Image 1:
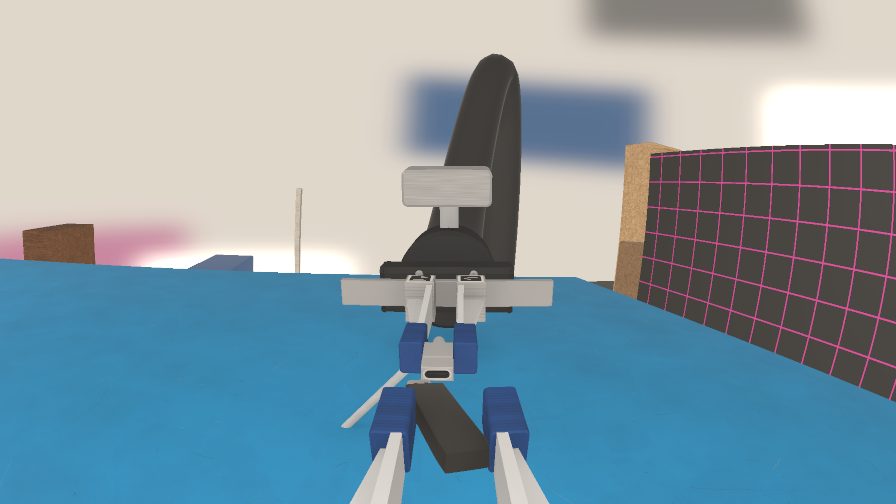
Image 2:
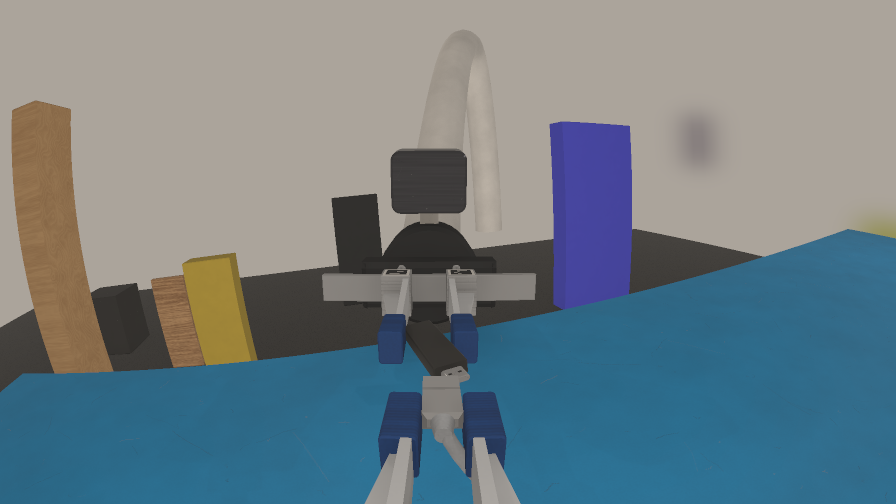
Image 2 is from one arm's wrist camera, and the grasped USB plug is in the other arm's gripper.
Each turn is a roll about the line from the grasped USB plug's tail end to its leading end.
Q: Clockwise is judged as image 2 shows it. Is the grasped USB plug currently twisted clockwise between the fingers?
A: no
